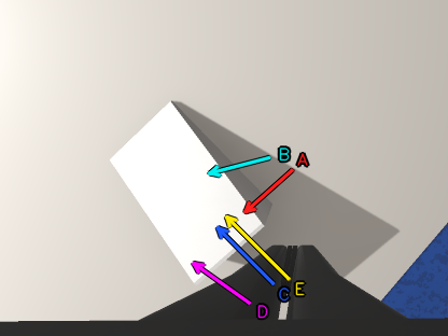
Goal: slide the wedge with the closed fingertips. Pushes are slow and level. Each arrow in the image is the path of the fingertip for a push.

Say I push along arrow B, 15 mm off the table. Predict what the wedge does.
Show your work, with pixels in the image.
The push goes from (269, 157) to (209, 173).
In the image, it goes mostly left.
The center of mass is at (202, 202).
The push's line passes above the center of mass.
Pushing left, above the center of mass, turns it counterclockwise.
Answer: It slides, and turns counterclockwise by about 20° (seen from above).
